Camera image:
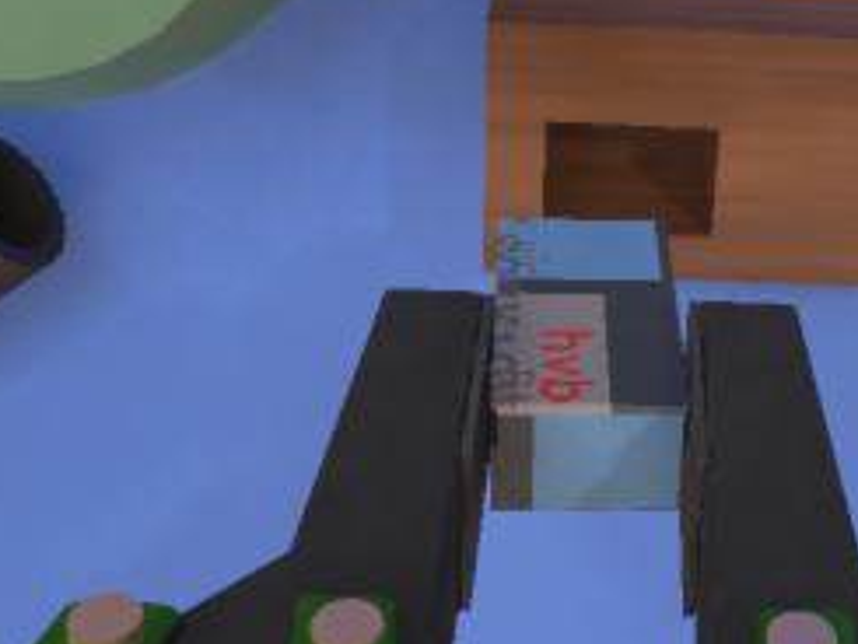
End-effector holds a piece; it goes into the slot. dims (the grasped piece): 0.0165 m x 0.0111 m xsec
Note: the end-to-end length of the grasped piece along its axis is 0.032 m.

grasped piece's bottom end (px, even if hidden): (580, 264)
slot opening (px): (629, 180)
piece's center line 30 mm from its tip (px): (588, 450)
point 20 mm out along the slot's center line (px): (628, 275)
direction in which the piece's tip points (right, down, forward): [-0.09, -0.43, 0.90]
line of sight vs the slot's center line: 28°
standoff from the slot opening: 0.0178 m
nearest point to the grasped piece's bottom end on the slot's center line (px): (628, 264)
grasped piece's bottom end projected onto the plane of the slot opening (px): (585, 180)
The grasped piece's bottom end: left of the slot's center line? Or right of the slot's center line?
left
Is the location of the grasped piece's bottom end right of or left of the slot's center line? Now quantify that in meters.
left, 0.0049 m
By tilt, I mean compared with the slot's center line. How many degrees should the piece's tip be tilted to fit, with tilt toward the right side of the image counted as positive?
3°
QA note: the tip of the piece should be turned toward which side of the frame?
Right
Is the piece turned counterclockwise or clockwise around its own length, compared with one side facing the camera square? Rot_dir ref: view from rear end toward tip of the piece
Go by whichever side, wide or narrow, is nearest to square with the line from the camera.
clockwise
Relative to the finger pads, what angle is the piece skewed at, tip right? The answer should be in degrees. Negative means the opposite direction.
-3
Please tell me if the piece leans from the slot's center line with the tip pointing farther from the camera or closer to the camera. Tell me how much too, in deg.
0°
